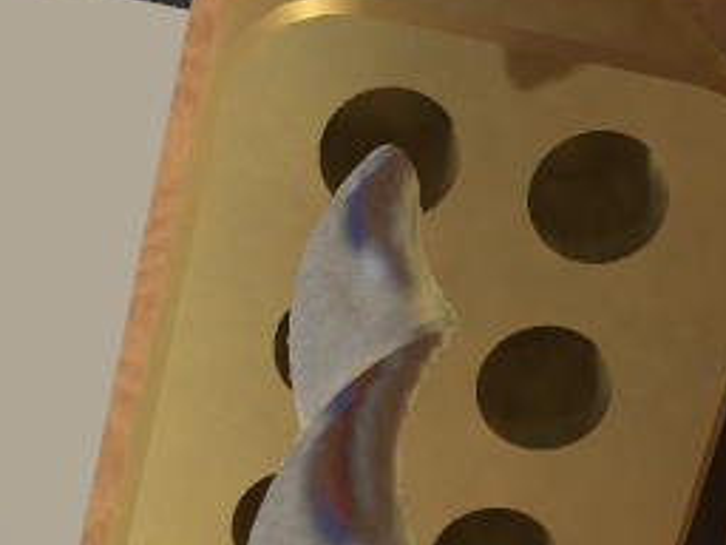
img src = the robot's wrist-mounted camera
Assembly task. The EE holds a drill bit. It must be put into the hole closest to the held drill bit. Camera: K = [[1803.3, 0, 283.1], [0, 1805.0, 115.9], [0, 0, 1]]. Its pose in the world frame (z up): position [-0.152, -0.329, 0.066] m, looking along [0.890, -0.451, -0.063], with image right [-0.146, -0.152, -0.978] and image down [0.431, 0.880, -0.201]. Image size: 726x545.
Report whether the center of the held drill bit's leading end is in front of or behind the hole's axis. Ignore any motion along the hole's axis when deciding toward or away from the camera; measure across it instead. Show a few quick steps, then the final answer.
Leading end at [386, 211], hole at [390, 155]
Gap along the axis ≈ 17.0 mm
Pushed straight in, it lands at [375, 143]
Its miss has a component of 13.9 px toward the viewer
Scale that way ≈ 10.83 px/mm
Offset = 13.9 / 10.83 = 1.3 mm
So: in front
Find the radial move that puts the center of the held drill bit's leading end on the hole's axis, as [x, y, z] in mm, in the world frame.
[0.5, 0.6, -1.5]
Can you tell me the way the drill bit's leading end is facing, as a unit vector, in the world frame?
[0.58, -0.81, -0.07]
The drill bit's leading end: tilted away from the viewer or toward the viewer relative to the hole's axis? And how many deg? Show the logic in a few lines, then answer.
If it were straight, the drill bit would be seen about 21° from end-on
It's seen about 30° from end-on
Its tail end leans 30 - 21 = 9° away from the viewer, so its leading end points toward the viewer
So: toward, 9 degrees
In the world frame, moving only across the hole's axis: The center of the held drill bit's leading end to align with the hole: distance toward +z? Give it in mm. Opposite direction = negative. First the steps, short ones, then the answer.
Move to the right ≈ 1.1 mm, along [-0.26, -0.27, -0.93]
Move away from the viewer ≈ 1.3 mm, along [0.64, 0.67, -0.37]
z: 1.1 × -0.93 + 1.3 × -0.37 = -1.5 mm
So: -1.5
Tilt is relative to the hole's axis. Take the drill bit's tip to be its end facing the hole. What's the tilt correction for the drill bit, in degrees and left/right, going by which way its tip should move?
8° left
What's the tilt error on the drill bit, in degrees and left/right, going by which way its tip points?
8° right
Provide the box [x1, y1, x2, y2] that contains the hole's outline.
[318, 86, 461, 222]
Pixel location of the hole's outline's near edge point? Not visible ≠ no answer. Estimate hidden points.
[378, 87]
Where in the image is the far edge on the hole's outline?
[400, 221]
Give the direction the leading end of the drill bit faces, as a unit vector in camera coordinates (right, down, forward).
[0.11, -0.45, 0.89]
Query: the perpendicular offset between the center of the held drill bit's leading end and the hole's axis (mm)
1.7 mm
